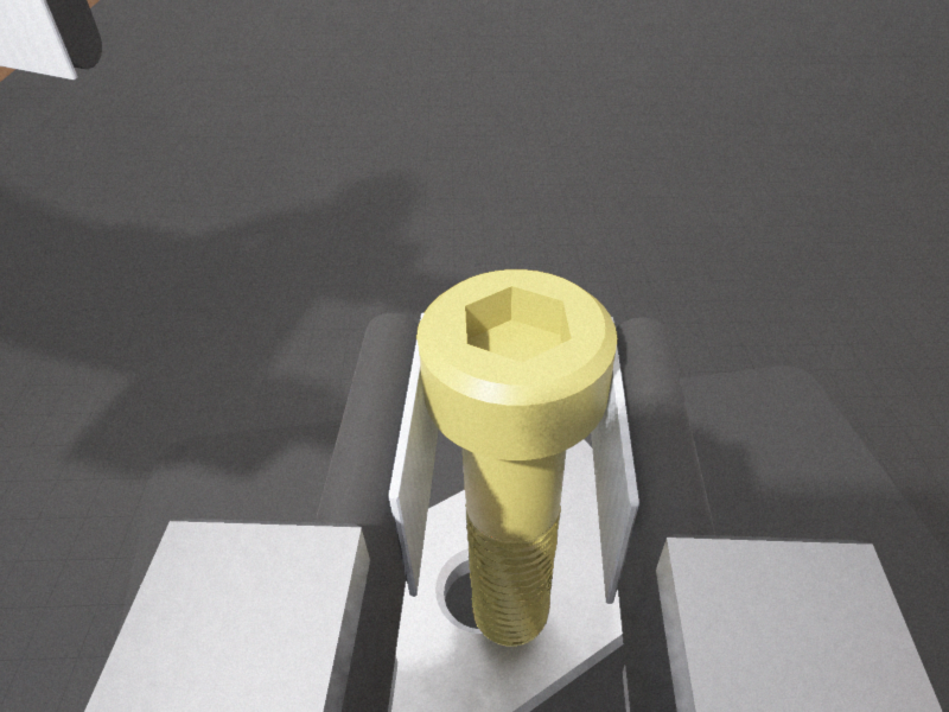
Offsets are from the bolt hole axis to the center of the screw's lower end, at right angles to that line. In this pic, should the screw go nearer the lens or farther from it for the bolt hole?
Farther
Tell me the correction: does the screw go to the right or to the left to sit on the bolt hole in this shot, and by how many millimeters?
To the left, 6.3 millimeters
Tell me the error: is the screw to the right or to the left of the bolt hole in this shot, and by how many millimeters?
To the right, 6.3 millimeters
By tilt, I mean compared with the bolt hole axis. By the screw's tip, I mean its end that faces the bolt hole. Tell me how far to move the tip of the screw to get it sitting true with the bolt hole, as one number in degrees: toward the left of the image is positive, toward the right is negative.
2°
